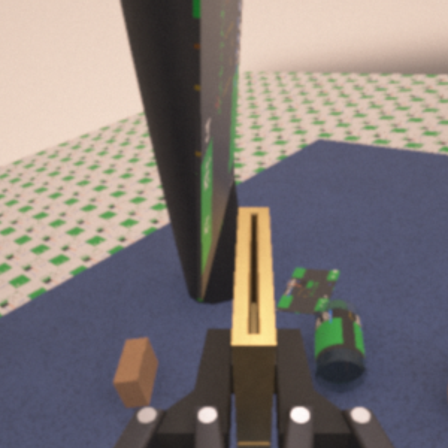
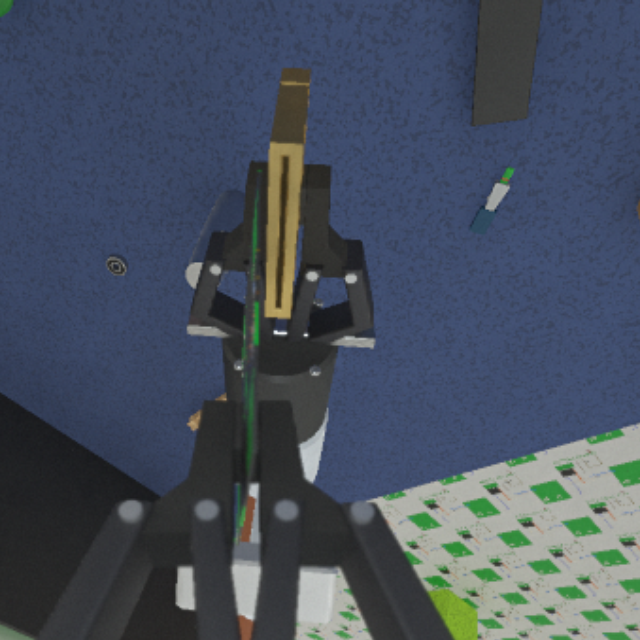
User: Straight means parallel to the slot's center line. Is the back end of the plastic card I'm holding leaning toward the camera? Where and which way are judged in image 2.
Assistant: No.

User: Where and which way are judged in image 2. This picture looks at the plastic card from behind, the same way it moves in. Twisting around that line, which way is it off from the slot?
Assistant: Clockwise.

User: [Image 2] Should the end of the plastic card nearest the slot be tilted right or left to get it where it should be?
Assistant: right

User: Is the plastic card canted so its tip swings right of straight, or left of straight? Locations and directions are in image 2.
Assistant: Left

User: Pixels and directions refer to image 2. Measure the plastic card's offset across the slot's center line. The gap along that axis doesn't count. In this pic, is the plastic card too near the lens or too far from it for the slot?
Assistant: Too near

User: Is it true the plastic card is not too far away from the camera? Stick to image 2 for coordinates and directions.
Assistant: Yes

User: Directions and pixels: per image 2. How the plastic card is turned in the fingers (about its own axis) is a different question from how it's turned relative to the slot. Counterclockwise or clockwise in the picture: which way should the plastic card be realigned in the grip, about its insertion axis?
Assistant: counterclockwise

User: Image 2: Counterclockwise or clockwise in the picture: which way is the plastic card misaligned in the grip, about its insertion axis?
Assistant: clockwise

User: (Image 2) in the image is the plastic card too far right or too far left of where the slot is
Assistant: too far left

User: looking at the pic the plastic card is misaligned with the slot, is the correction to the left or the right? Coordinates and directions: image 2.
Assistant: to the right
